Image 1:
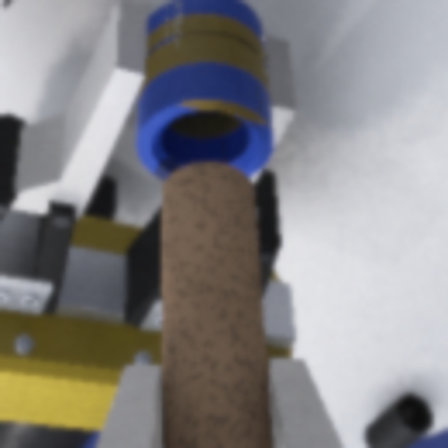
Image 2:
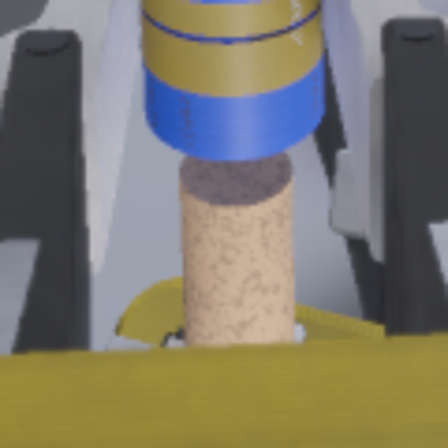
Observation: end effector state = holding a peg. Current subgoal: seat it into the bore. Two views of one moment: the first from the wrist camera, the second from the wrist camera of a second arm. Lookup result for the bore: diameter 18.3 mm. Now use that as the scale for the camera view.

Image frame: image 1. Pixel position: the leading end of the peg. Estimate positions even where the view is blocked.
[207, 191]
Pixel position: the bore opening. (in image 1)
[205, 146]
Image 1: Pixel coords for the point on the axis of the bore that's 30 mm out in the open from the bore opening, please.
[211, 272]
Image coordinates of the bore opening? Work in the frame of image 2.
[234, 103]
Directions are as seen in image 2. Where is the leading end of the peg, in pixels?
[236, 169]
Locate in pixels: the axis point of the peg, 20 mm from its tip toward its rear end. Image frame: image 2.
[238, 280]
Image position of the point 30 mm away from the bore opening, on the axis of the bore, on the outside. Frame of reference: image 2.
[238, 273]
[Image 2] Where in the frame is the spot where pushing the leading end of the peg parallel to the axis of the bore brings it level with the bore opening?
[234, 103]
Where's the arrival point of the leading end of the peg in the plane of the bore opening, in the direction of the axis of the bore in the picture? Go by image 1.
[205, 146]
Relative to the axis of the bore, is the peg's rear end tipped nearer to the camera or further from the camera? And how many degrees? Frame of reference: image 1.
0°
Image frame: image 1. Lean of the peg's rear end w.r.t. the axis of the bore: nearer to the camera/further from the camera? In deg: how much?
0°
